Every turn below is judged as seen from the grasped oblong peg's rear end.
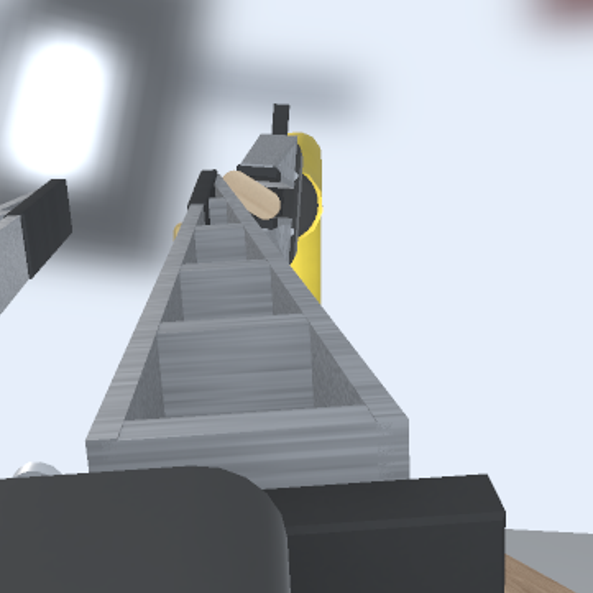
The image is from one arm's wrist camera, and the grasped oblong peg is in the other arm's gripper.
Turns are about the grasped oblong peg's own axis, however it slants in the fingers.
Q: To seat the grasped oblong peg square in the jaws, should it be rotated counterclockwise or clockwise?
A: clockwise
